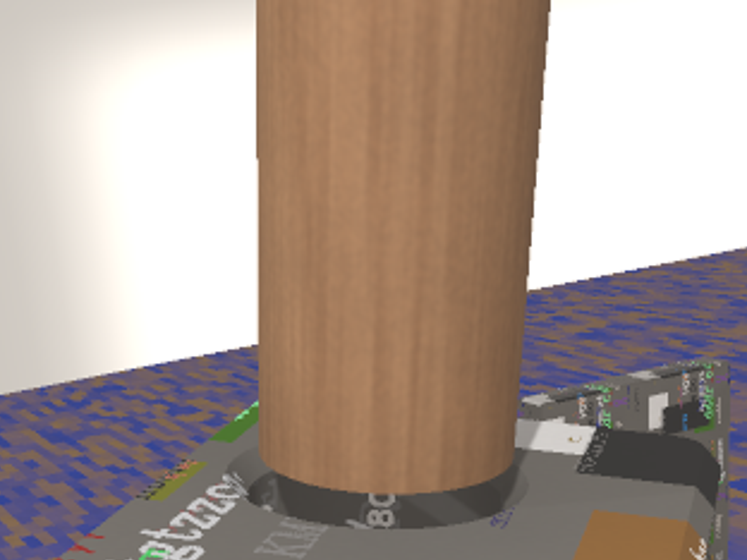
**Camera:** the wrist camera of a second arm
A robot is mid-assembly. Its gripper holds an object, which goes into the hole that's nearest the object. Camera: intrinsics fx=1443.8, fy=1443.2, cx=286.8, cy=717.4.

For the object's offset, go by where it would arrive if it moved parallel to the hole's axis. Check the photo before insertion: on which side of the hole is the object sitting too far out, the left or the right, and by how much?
The right, 0.7 mm
